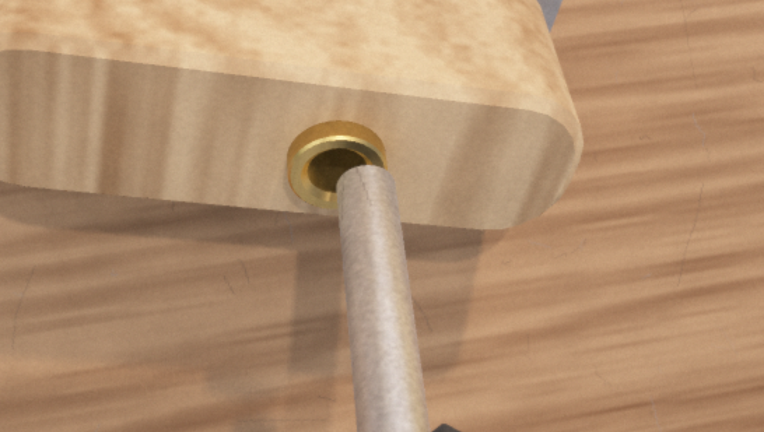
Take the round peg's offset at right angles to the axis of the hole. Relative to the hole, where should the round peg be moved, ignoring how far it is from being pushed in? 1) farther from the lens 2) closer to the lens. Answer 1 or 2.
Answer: 1

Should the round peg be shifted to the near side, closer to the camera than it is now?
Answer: No

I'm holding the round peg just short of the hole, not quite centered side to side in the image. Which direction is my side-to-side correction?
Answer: Leftward.
